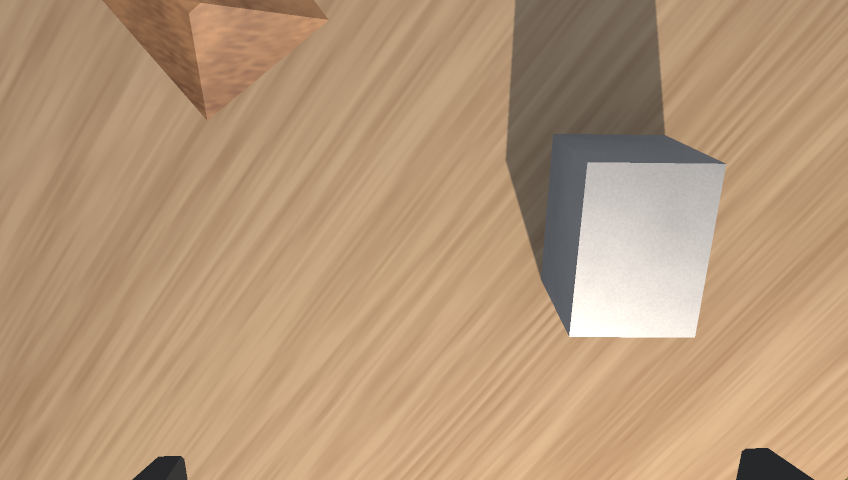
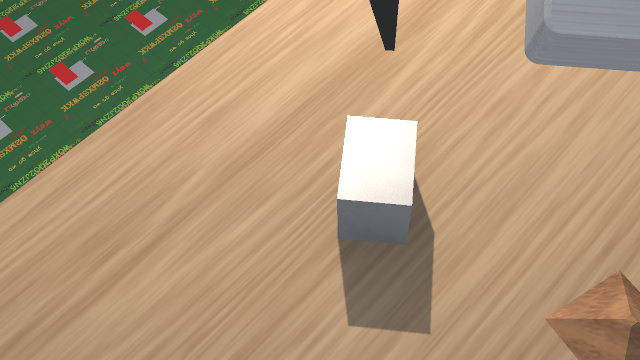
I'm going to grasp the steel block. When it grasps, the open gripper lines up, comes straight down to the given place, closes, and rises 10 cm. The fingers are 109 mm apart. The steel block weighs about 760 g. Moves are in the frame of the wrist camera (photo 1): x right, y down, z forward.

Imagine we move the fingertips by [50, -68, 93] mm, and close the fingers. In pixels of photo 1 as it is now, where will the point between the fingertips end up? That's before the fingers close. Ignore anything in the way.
[591, 178]

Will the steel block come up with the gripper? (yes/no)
yes
